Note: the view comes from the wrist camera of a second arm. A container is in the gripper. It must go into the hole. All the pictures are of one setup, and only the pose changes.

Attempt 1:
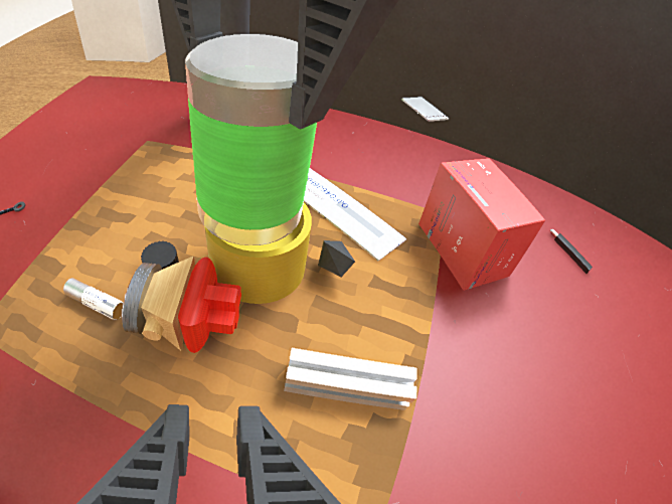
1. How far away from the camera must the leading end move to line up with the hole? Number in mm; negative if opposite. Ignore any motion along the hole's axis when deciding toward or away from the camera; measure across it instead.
21.2
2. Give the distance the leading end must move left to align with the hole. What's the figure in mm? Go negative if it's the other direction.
-5.1
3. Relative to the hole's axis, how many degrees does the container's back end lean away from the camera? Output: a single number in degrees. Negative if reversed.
-3
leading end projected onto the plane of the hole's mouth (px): [250, 239]

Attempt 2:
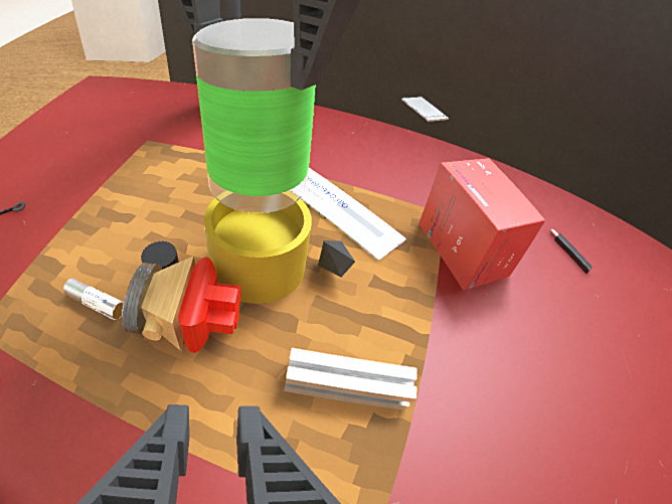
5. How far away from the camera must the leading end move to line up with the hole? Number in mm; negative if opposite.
0.0
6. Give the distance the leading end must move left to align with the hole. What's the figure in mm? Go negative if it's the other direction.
0.0
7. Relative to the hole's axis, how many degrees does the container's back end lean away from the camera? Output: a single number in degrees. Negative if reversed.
0
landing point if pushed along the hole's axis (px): [257, 217]

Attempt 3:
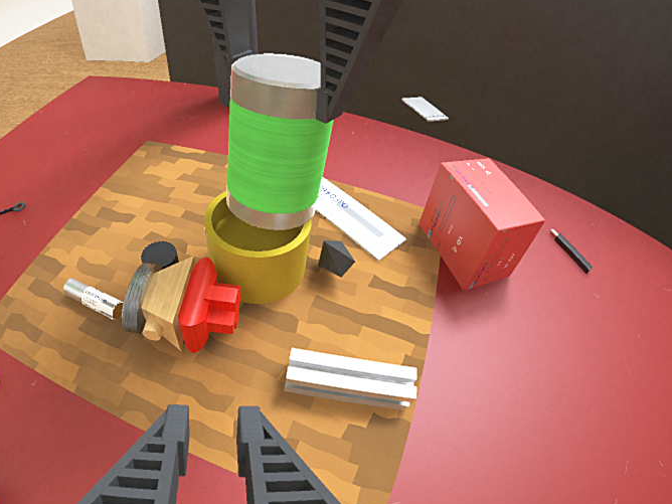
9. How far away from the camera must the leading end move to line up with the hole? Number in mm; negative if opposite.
-10.0
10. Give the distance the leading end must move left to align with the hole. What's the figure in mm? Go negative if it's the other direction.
8.7
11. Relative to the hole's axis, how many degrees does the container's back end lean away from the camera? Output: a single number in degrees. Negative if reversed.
5
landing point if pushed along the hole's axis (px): [270, 207]

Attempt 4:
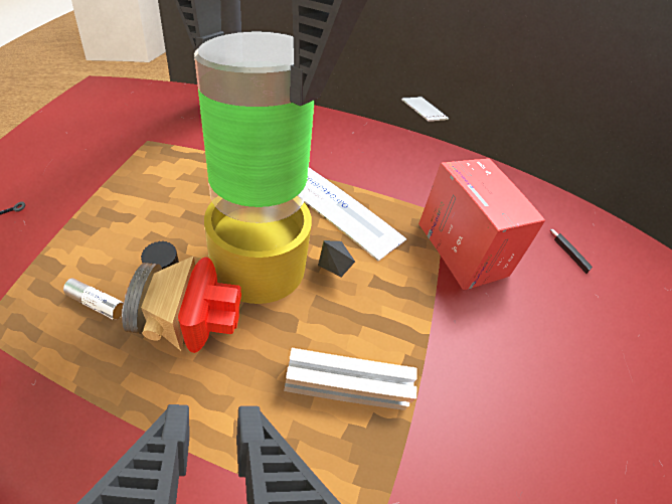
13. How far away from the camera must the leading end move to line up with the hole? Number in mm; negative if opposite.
-0.5
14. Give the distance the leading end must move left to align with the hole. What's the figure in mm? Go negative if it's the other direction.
0.0
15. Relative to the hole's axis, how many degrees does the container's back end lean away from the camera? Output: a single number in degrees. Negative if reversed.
0
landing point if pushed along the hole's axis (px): [257, 216]

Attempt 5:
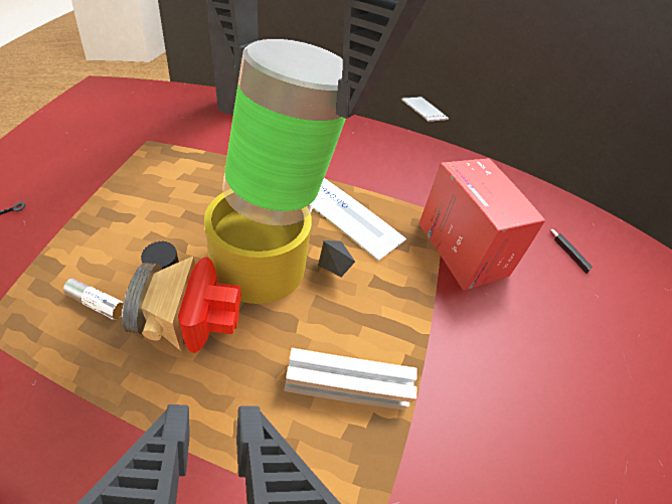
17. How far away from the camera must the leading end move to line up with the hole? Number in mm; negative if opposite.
-6.0
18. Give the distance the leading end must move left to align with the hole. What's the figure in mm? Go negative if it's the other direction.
6.8
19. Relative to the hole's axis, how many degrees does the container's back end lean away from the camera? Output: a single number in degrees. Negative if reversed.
-2
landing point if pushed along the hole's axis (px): [267, 211]

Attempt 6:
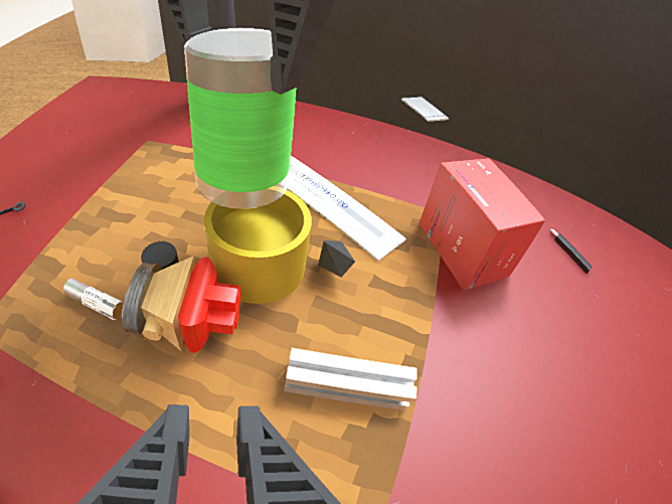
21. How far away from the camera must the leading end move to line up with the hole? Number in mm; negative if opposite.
-13.6
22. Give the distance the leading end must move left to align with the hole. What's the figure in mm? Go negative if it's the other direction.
-10.2
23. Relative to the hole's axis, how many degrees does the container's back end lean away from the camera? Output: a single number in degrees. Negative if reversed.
2
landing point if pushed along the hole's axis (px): [242, 204]

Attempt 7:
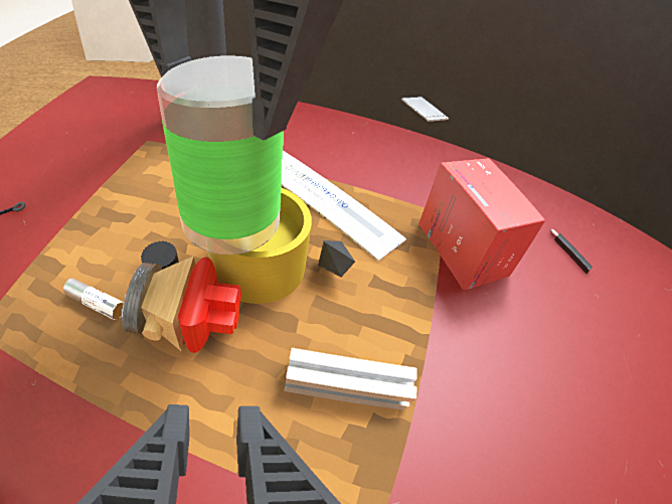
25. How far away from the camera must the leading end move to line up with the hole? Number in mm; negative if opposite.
15.9
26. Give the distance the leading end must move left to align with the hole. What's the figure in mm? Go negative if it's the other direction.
-17.7
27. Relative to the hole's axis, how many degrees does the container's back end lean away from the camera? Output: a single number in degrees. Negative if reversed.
0
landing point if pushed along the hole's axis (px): [231, 234]

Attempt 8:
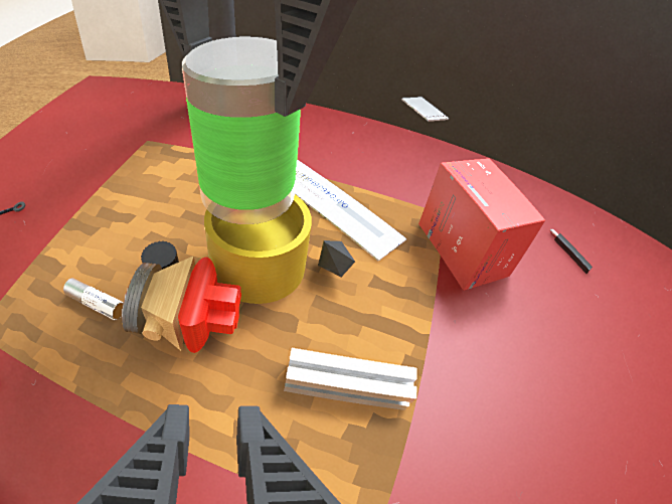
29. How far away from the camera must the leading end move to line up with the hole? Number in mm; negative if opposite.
-5.5
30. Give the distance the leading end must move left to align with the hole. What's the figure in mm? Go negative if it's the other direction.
-6.6
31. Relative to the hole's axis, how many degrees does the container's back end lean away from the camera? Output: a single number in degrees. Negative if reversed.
-3
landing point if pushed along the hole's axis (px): [247, 211]
